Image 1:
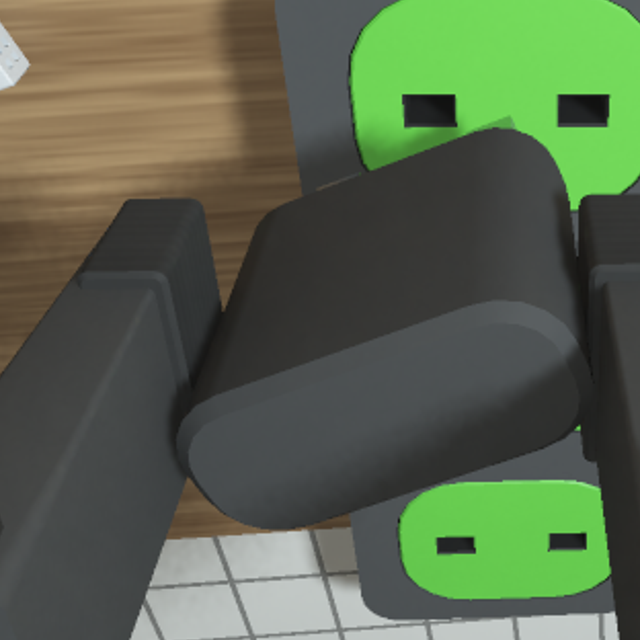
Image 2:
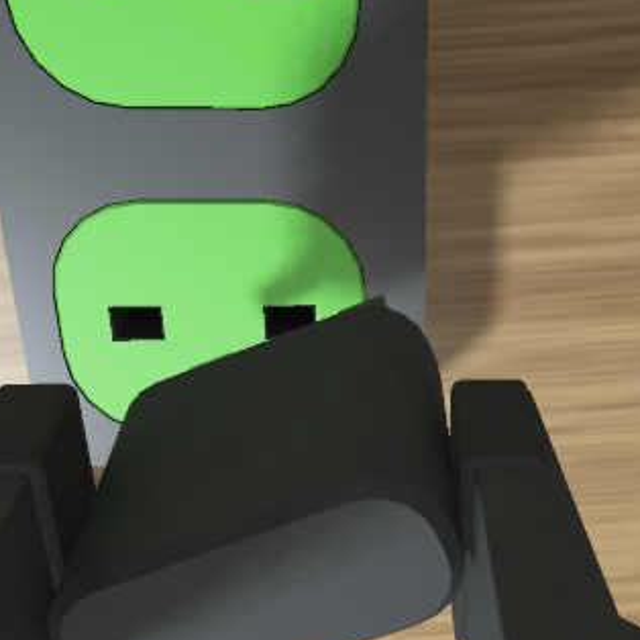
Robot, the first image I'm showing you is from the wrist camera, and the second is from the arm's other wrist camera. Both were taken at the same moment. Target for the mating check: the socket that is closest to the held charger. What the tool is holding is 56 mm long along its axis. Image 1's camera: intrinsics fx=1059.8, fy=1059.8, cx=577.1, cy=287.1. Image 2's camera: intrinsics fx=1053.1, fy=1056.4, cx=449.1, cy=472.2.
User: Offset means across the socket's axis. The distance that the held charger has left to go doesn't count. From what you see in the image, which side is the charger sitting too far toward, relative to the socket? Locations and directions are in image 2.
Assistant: The right

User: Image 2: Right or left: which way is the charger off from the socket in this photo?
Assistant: It's off to the right.

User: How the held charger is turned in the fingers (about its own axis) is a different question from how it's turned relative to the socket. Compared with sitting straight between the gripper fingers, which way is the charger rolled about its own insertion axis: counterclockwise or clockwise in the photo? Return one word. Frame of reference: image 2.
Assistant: counterclockwise

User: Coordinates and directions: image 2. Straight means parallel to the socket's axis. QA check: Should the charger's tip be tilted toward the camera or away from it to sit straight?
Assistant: The tip should be tilted 4° away from the camera.

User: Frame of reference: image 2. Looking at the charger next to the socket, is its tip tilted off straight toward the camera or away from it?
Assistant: Its tip is tilted off toward the camera.

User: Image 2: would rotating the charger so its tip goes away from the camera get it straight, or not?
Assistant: yes

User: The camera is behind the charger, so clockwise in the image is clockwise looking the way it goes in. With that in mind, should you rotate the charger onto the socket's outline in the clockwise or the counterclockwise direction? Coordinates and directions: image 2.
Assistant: Rotate it in the clockwise direction.

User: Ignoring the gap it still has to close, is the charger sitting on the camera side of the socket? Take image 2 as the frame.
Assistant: Yes

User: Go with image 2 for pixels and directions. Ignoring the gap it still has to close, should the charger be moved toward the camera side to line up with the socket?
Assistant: No

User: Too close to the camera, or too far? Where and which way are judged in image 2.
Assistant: Too close.
